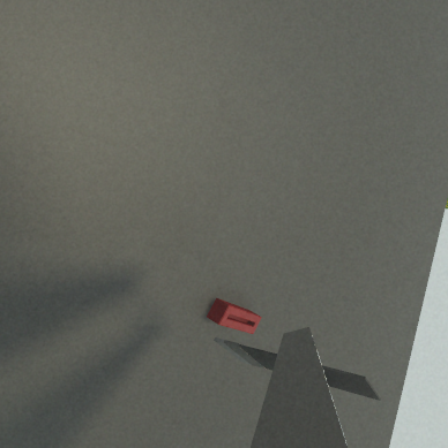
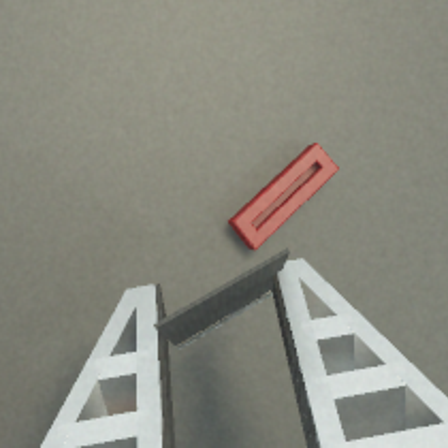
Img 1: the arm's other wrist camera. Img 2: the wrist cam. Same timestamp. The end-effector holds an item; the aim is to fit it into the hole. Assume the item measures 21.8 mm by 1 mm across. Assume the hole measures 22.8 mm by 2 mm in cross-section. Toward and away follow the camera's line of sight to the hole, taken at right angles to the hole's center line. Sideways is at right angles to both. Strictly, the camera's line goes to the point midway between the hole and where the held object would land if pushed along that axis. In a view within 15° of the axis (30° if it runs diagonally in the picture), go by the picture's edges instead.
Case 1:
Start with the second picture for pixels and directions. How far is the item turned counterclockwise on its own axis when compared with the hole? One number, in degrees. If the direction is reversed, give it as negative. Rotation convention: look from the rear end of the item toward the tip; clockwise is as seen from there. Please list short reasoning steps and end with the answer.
Across its tip, its midline runs from [178, 347] to [272, 292]
Matched to the hole, that would run from [185, 360] to [264, 281]
So it's rolled about 14° clockwise
Final answer: -14

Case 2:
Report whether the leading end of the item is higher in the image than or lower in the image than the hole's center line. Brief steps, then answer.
Tip at [226, 319], hole at [287, 194]
Gap along the axis ≈ 20.3 mm
Pushed straight in, it lands at [210, 308]
Its miss has a component of 113.8 px toward the bottom of the picture
Scale that way ≈ 4.53 px/mm
Offset = 113.8 / 4.53 = 25.1 mm
Final answer: lower

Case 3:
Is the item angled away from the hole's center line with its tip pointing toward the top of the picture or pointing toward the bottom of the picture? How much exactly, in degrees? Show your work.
Tip at [226, 319]
50 mm back along its center line: [223, 288]
If it were straight, that would be at [288, 363]
The difference has a component of 75.0 px toward the top of the picture
At about 7.91 px/mm, that's 75.0 / 7.91 = 9.5 mm
Its rear end leans asin(9.5 / 50) = 11° that way, so its tip points toward the bottom of the picture
Final answer: 11° down

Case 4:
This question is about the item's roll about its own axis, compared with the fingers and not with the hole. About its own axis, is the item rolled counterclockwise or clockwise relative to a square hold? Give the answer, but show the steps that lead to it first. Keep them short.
Across its tip, its midline runs from [178, 347] to [272, 292]
Square in the fingers, that would run from [173, 329] to [278, 310]
So it's rolled about 18° counterclockwise
Final answer: counterclockwise

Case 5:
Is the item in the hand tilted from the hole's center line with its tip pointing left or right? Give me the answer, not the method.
right

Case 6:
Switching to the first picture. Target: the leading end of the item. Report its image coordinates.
[229, 350]

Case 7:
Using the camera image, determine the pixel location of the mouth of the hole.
[242, 320]

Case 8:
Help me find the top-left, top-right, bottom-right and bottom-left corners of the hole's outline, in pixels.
[229, 314], [255, 322], [253, 326], [227, 318]

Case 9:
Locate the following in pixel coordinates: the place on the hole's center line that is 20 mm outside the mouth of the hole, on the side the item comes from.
[276, 342]

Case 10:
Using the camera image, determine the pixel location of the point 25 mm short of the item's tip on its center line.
[292, 367]

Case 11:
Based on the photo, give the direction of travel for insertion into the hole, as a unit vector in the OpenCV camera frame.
[-0.81, -0.25, 0.53]

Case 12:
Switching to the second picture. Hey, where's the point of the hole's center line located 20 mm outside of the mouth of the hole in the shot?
[310, 190]

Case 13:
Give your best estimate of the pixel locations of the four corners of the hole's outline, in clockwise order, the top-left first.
[251, 223], [317, 160], [322, 167], [256, 229]

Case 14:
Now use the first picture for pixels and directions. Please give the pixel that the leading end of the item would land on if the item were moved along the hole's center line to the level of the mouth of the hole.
[191, 324]
